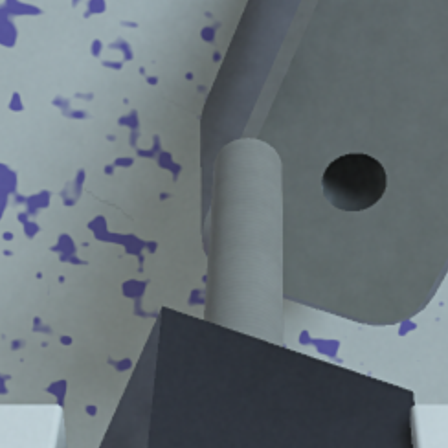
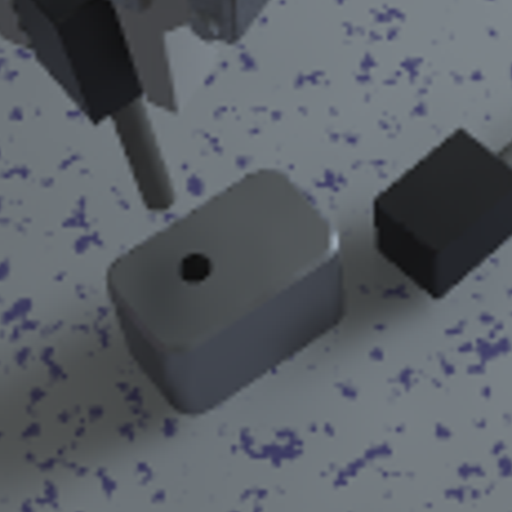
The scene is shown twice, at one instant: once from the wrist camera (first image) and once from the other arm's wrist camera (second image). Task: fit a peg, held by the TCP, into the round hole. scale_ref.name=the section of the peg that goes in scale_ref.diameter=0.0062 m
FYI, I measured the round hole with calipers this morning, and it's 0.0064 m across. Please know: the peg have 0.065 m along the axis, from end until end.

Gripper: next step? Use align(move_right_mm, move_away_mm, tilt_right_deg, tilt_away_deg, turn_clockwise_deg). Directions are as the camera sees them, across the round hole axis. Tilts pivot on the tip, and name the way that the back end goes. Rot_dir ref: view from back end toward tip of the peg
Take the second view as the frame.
align(3.1, -11.7, 3, -1, 0)

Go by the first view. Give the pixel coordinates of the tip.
(247, 168)

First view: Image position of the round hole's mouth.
(354, 182)

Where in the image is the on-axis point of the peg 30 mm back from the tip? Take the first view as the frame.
(242, 364)

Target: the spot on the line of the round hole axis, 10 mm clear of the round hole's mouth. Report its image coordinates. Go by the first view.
(363, 234)

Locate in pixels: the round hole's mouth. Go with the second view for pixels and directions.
(194, 268)

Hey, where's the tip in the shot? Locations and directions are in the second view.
(159, 198)

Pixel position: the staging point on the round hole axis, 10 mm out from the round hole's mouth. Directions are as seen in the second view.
(187, 239)

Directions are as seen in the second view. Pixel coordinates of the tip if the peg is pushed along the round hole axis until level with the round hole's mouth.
(165, 222)

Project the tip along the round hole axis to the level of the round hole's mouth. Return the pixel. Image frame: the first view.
(245, 128)

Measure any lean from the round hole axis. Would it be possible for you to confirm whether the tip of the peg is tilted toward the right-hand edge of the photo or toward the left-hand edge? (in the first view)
It is tilted toward the right-hand edge.

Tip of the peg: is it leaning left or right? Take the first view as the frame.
Right.

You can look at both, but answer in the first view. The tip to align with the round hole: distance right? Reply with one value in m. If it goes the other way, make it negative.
0.0097

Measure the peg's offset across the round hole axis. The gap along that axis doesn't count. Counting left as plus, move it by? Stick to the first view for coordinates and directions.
-9.7 mm
